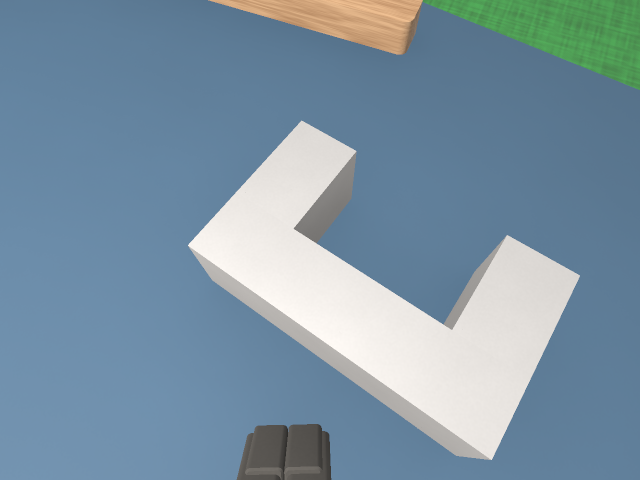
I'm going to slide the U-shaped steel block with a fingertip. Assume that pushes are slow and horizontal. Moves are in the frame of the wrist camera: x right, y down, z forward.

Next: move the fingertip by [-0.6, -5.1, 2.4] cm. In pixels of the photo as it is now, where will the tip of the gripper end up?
[276, 259]

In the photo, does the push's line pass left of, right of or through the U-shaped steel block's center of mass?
Left of it

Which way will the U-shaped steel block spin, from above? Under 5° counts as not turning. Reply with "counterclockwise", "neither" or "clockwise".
clockwise

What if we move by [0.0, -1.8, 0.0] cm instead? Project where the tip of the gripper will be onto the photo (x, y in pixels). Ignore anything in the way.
[289, 380]

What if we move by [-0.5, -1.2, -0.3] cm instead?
[270, 410]
